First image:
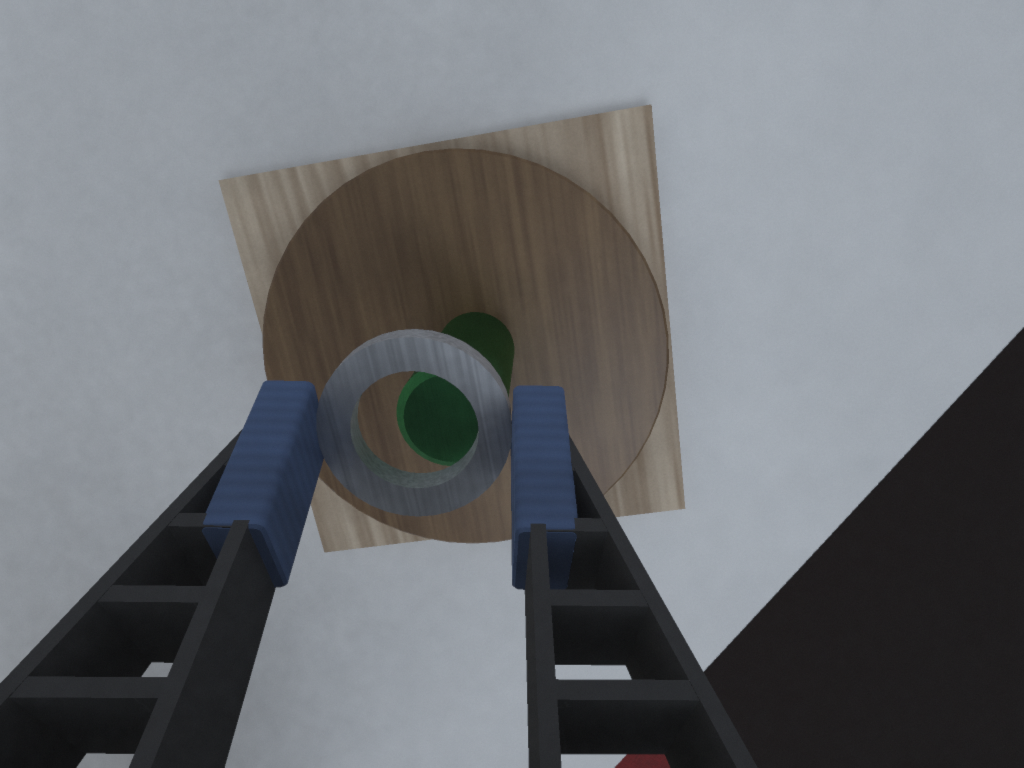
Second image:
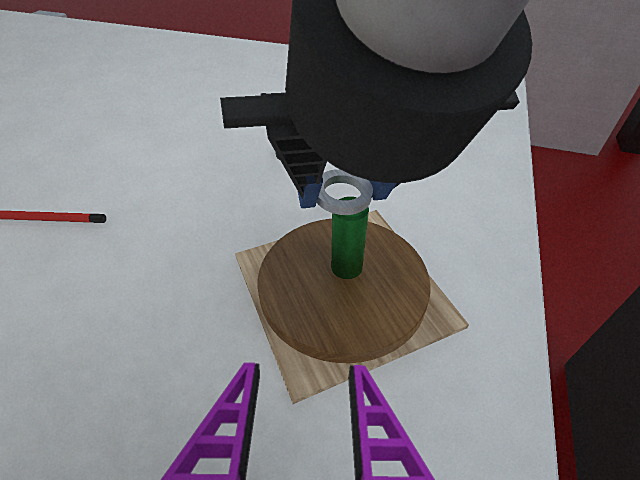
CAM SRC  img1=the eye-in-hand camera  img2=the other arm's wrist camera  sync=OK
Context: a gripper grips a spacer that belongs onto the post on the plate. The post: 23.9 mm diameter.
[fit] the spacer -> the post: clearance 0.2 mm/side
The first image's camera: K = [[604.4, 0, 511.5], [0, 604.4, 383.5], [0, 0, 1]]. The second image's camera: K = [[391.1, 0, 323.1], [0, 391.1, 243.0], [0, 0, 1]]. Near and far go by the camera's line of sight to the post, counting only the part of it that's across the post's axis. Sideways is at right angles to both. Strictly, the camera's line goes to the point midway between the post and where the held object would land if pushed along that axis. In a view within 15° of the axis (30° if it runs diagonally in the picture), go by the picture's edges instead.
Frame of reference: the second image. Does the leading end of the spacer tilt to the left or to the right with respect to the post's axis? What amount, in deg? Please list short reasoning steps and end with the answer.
Leading end at (342, 195)
10 mm back along its center line: (344, 182)
If it were straight, that would be at (342, 182)
The difference has a component of 1.1 px to the right
At about 1.62 px/mm, that's 1.1 / 1.62 = 0.7 mm
Its tail end leans asin(0.7 / 10) = 4° that way, so its leading end points to the left
Final answer: Left, 4 degrees

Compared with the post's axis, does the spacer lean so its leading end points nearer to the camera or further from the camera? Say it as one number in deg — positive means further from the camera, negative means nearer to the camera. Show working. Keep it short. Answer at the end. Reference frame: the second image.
If it were straight, the spacer would be seen about 51° from end-on
It's seen about 50° from end-on
Its tail end leans 51 - 50 = 1° nearer to the camera, so its leading end points further from the camera
Final answer: 1

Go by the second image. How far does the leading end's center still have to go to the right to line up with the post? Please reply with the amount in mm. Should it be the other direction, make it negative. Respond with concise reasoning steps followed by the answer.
Leading end at (342, 195), post at (350, 206)
Gap along the axis ≈ 8.0 mm
Pushed straight on, it lands at (341, 204)
Its miss has a component of 8.9 px to the left
Scale that way ≈ 1.54 px/mm
Offset = 8.9 / 1.54 = 5.8 mm
Final answer: 5.8

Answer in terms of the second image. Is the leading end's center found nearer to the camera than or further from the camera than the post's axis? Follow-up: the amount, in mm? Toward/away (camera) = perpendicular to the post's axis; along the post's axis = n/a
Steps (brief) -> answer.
The second image: leading end at (342, 195), post at (350, 206)
The first image: leading end at (418, 418), post at (449, 419)
Let g be the gap along the axis, d the offset away from the second image's camera, and s the offset to the right in the second image
s ≈ -5.8 mm
In the second image it looks 6.7 mm out along the axis: 0.76 g + 0.65 d + 0.01 s = 6.7
In the first image it looks 2.1 mm out along the axis: 0.38 g - 0.93 d - 0.03 s = 2.1
Solving: g = 7.9 mm, d = 1.2 mm
Final answer: Further, 1.2 mm

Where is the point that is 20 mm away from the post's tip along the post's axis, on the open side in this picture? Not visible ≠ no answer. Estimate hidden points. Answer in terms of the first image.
(435, 457)

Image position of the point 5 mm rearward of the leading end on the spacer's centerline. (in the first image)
(415, 429)

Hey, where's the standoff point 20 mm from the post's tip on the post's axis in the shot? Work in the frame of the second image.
(352, 181)

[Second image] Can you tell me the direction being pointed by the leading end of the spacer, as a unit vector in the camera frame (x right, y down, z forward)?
[-0.06, 0.67, 0.74]

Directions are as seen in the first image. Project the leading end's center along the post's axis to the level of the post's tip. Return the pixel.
(425, 405)
